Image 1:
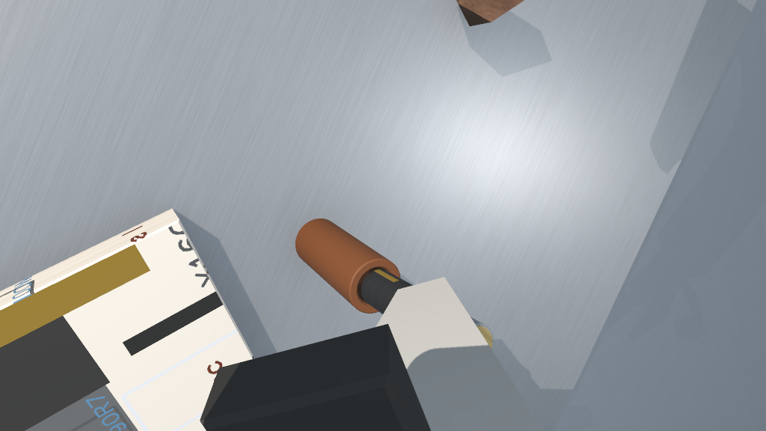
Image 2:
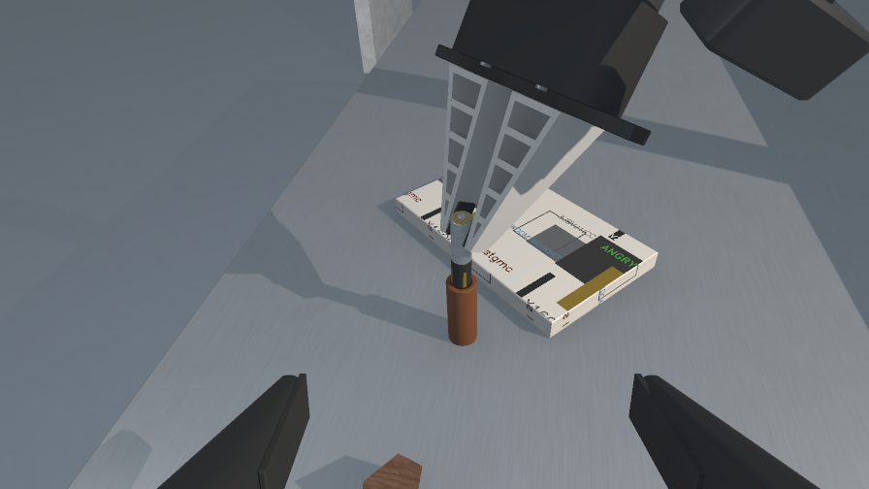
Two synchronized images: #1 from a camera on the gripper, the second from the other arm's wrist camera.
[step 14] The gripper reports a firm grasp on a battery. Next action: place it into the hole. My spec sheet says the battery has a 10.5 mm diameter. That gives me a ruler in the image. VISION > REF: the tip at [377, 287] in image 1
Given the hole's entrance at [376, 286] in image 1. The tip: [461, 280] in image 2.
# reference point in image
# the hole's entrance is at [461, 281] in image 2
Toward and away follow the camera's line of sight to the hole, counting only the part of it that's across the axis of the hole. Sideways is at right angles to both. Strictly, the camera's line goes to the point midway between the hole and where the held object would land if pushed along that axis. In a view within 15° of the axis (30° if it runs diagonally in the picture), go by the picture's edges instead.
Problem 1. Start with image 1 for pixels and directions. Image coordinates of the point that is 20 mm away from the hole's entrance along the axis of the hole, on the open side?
[413, 316]

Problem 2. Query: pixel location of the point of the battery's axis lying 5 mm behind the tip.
[386, 292]

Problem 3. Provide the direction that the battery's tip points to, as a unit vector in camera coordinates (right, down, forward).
[-0.48, -0.18, 0.86]

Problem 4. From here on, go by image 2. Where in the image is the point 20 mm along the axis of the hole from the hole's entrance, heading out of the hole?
[460, 252]

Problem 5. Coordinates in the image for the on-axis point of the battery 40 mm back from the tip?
[461, 223]

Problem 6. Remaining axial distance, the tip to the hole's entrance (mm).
1 mm

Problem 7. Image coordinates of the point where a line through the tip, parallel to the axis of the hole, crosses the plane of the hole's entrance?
[461, 281]

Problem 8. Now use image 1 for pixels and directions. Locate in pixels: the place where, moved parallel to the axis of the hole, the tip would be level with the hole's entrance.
[376, 286]

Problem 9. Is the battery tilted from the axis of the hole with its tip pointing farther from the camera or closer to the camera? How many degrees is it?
Farther, 3 deg

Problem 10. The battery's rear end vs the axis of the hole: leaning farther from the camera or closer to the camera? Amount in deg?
Closer, 3 deg

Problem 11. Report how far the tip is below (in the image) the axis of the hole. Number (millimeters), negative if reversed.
0
